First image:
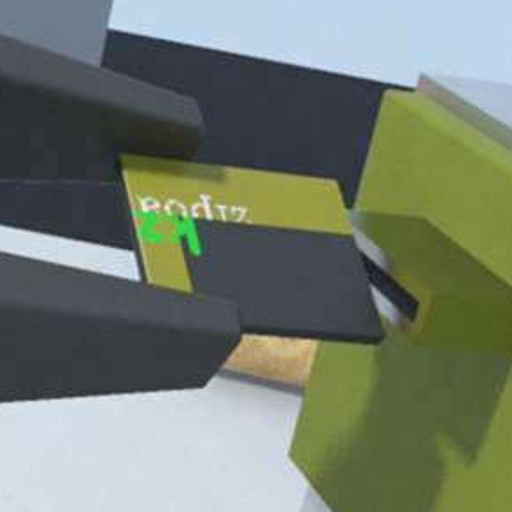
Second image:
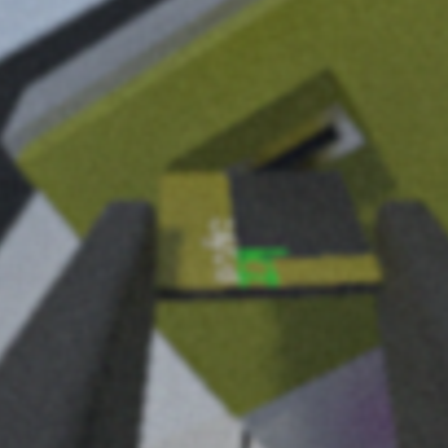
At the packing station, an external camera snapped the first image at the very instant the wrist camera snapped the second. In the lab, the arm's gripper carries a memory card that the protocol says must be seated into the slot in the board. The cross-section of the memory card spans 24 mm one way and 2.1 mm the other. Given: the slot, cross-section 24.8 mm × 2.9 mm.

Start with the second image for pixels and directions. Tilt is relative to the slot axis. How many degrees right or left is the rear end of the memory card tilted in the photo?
3° right.
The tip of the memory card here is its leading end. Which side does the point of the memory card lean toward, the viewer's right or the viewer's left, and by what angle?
The viewer's left, 3°
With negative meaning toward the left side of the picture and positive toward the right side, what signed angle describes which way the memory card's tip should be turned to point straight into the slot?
+3°
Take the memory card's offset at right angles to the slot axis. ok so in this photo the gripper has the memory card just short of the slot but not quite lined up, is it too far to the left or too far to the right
too far to the left
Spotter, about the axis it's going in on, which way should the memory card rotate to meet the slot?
Counterclockwise
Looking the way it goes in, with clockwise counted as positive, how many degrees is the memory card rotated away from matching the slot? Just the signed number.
+33
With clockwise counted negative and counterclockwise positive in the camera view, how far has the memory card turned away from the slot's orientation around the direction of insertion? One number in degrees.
-33°
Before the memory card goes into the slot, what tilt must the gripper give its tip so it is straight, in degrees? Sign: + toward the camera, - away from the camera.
+5°
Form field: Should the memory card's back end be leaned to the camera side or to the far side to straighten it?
The back end should be leaned 5° to the far side.
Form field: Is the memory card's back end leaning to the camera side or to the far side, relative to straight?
The back end leans 5° to the camera side.
